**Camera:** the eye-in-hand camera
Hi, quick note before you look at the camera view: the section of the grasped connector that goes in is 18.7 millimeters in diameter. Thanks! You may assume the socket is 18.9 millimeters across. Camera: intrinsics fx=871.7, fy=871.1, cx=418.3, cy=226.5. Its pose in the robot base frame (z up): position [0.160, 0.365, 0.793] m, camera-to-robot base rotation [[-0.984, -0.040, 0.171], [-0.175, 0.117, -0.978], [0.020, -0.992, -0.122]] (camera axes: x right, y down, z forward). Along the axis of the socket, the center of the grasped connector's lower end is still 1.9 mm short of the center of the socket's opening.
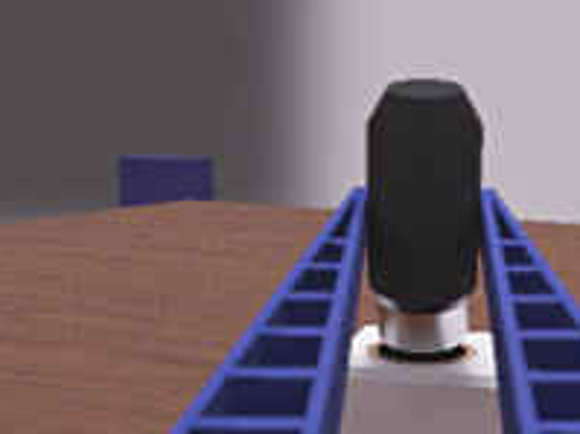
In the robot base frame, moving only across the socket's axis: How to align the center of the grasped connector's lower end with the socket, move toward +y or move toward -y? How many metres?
0.000 m
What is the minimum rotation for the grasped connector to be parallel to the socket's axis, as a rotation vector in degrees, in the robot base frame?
[16, 2, 0]
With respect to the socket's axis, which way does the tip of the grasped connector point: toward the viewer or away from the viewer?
Away
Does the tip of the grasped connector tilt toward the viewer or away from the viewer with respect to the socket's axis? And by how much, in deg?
Away, 16°
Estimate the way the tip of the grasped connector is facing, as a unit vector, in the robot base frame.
[0.04, -0.27, -0.96]
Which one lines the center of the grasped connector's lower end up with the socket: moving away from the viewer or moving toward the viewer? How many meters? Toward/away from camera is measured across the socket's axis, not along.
Hard to tell from this view: probably between 0.004 m toward and 0.006 m away. A closer look or another angle would help.
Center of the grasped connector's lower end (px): (422, 340)
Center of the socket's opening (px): (421, 350)
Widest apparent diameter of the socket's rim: 91 px
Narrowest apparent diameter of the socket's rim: 24 px
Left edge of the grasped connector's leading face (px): (390, 340)
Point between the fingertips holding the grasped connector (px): (423, 211)
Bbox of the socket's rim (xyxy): [376, 338, 467, 362]
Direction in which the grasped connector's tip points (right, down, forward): [-0.01, 0.92, 0.39]
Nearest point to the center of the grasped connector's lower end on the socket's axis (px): (422, 340)
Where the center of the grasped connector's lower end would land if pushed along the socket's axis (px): (421, 349)
